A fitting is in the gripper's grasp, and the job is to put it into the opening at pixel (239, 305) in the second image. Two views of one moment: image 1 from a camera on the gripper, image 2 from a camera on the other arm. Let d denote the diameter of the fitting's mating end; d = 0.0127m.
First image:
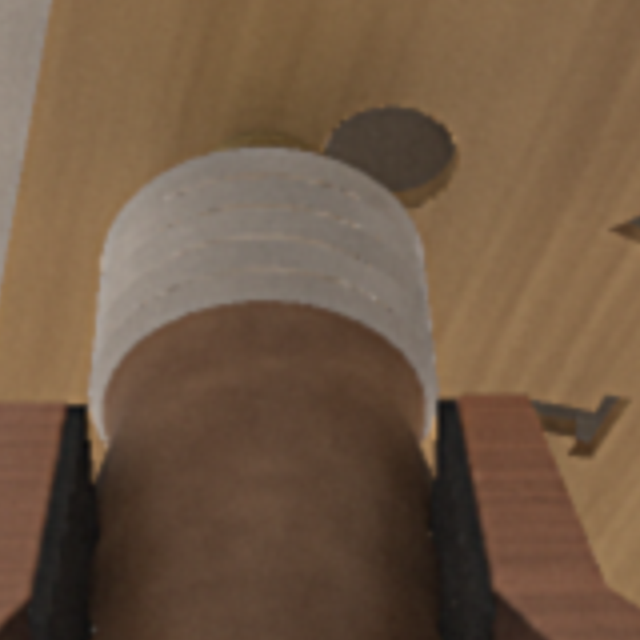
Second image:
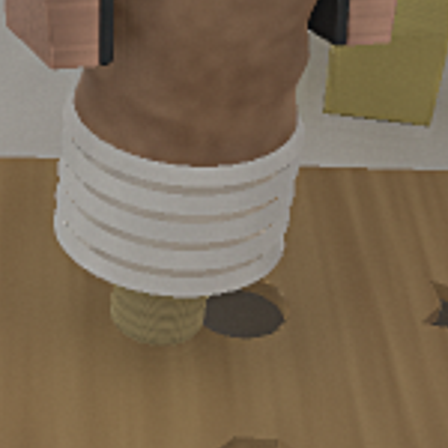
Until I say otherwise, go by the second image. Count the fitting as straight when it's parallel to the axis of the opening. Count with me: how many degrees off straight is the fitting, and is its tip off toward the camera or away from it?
3.9 degrees, toward the camera.

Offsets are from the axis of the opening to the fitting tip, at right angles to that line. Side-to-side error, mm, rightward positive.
-11.0 mm

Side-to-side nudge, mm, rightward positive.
11.0 mm

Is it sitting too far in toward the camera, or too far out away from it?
Too far in toward the camera

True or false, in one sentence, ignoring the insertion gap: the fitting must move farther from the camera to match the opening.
True, it must move farther from the camera.
